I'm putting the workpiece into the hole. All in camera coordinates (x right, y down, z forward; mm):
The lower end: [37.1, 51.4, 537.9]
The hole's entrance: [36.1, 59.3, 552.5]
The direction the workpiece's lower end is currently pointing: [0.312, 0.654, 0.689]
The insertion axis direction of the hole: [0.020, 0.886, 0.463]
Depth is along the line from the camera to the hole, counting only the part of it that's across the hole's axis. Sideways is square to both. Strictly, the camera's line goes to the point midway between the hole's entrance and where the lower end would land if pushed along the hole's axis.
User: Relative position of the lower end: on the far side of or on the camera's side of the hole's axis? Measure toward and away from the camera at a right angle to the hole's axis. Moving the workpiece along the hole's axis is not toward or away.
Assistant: camera's side

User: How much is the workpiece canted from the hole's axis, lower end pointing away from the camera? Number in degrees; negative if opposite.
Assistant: +20

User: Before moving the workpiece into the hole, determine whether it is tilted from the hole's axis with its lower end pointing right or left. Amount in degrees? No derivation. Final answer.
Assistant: right, 16 deg

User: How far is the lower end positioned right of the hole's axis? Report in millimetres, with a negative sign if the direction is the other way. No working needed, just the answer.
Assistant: +1.9
